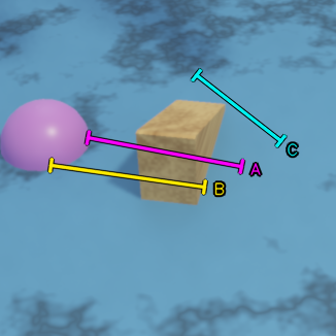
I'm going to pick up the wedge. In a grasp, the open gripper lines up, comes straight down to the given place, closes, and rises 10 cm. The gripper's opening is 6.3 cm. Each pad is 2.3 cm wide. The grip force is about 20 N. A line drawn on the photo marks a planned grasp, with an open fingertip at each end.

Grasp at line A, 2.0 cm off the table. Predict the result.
It's held firmly, and lifts cleanly.
